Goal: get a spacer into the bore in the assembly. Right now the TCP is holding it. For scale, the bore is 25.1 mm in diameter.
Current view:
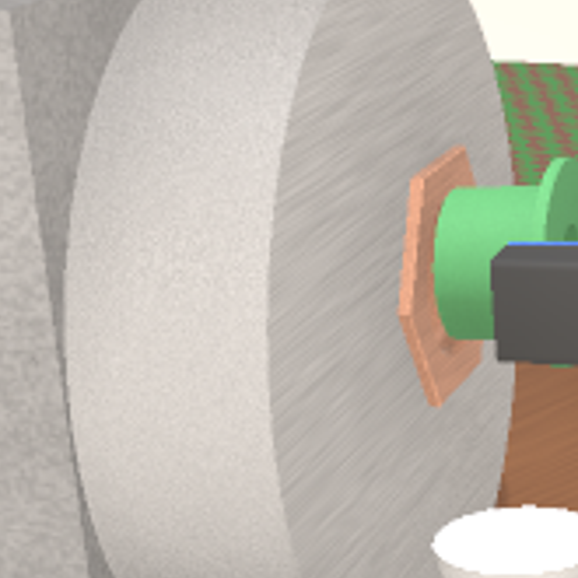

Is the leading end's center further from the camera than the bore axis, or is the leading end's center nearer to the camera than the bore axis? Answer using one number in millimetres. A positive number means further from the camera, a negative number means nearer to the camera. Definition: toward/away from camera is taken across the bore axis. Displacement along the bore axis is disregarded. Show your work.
Leading end at (457, 263), bore at (453, 275)
Gap along the axis ≈ 2.1 mm
Pushed straight in, it lands at (445, 263)
Its miss has a component of 8.1 px nearer to the camera
Scale that way ≈ 1.92 px/mm
Offset = 8.1 / 1.92 = 4.2 mm
=> -4.2

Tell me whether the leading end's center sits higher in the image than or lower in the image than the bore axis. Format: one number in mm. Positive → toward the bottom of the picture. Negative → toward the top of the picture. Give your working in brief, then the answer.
Leading end at (457, 263), bore at (453, 275)
Gap along the axis ≈ 2.1 mm
Pushed straight in, it lands at (445, 263)
Its miss has a component of 12.0 px toward the top of the picture
Scale that way ≈ 6.07 px/mm
Offset = 12.0 / 6.07 = 2.0 mm
=> -2.0

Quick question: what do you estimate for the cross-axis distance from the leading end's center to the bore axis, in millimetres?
4.7 mm
